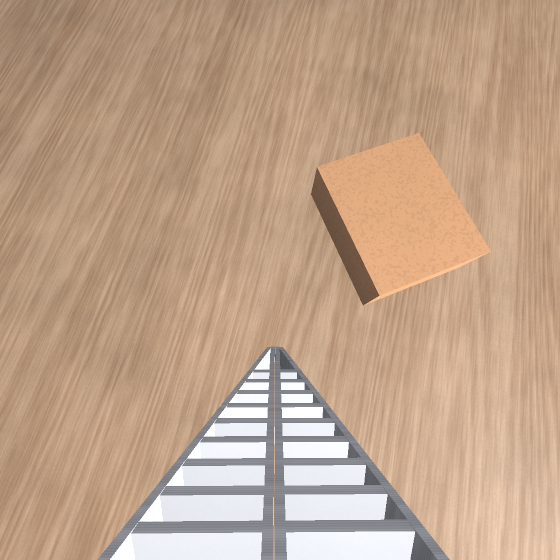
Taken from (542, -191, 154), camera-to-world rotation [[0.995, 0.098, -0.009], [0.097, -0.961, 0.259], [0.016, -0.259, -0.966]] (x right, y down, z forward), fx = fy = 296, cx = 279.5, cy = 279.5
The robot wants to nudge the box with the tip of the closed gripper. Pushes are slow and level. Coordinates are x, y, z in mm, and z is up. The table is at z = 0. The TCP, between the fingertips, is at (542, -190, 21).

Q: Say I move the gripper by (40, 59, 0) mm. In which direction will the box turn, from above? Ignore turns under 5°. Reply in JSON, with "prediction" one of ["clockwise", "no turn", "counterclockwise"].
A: {"prediction": "no turn"}
